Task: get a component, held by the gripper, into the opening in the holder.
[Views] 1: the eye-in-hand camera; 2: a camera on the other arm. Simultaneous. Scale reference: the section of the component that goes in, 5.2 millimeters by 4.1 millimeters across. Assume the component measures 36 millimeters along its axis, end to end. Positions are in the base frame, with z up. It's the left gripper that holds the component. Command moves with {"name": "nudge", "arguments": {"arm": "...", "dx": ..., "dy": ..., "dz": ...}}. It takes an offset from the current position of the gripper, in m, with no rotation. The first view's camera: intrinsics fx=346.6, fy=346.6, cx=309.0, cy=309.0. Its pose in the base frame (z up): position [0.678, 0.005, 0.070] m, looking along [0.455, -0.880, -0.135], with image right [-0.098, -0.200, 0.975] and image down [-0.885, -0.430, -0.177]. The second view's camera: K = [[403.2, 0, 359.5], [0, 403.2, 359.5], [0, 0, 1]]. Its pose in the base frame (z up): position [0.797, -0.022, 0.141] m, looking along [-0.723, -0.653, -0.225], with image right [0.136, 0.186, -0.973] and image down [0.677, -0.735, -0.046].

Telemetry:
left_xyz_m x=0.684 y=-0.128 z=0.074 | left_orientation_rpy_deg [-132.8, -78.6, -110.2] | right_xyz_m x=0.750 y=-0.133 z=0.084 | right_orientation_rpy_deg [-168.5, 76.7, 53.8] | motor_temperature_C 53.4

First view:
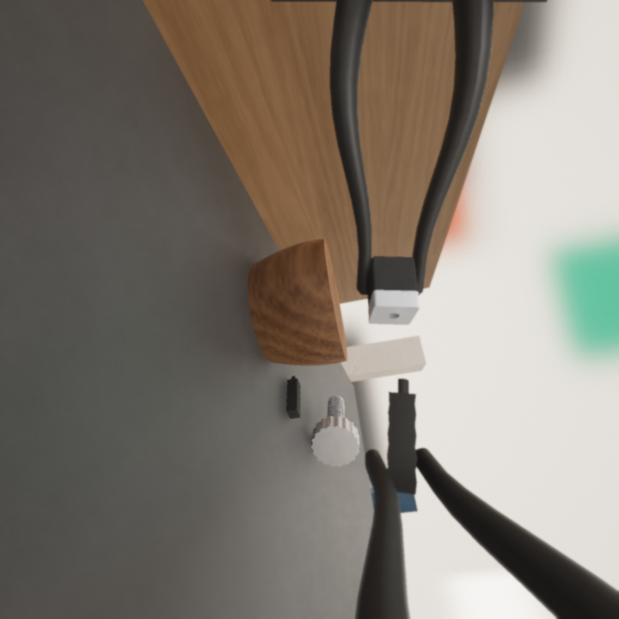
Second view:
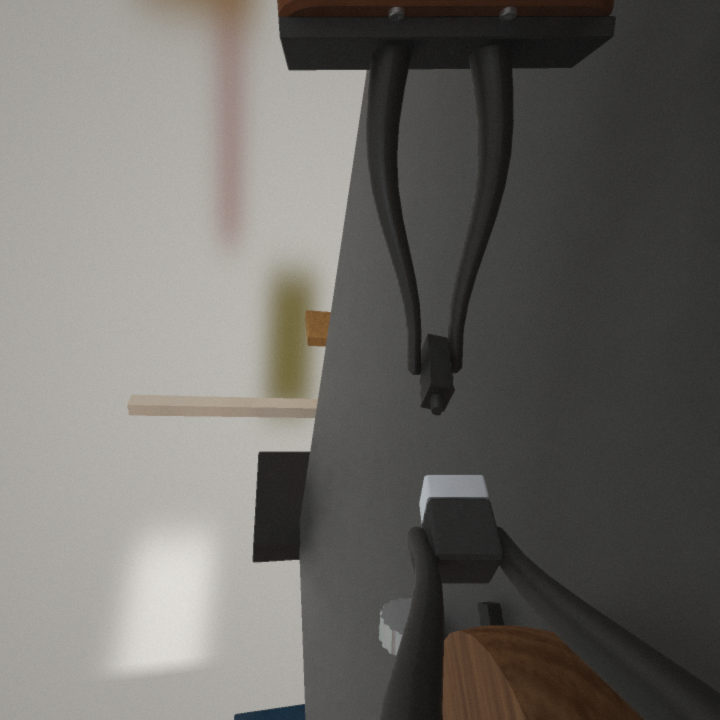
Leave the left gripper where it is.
{"name": "nudge", "arguments": {"arm": "left", "dx": 0.000, "dy": 0.000, "dz": 0.000}}
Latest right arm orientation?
[-168.5, 76.7, 53.8]
